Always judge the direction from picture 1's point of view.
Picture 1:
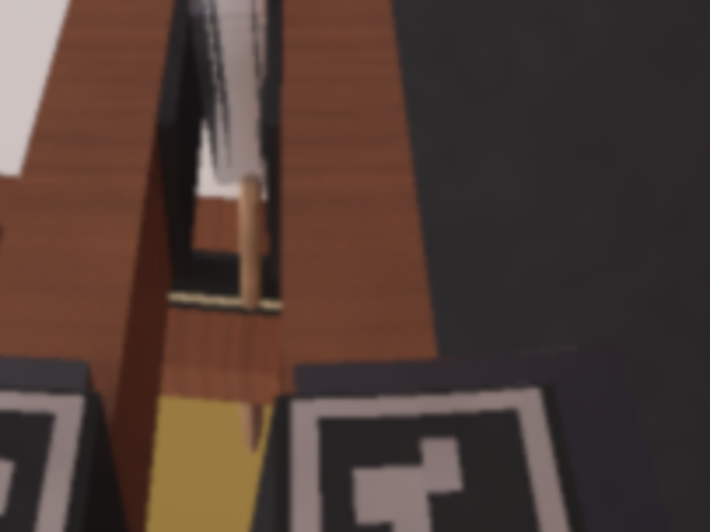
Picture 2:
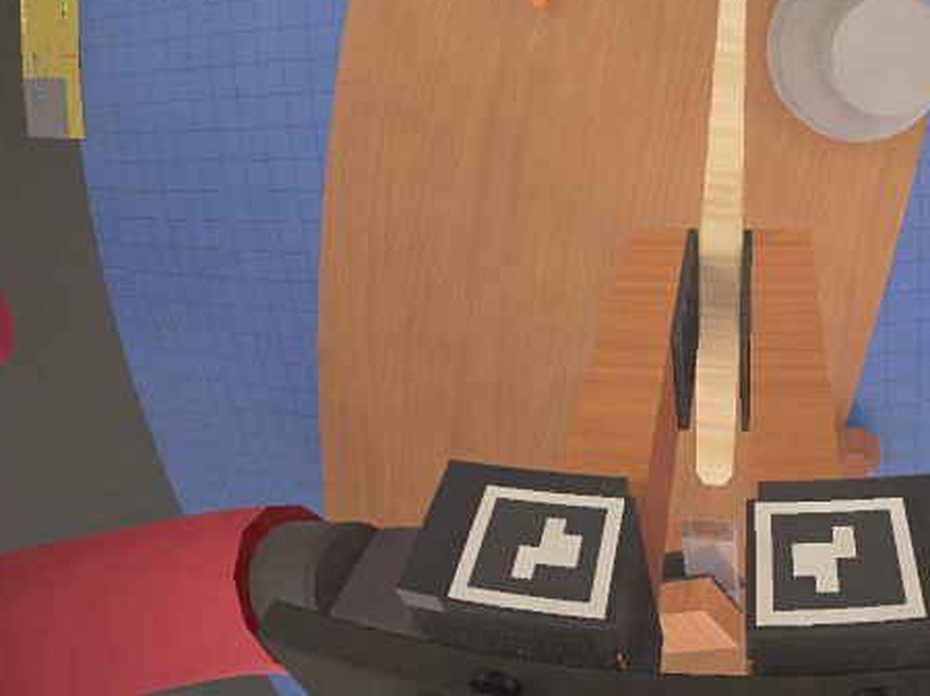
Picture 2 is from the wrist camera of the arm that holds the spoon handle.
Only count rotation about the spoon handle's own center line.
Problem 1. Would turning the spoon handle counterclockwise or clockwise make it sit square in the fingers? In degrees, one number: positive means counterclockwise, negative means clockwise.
-5
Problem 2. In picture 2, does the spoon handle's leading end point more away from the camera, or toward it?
away
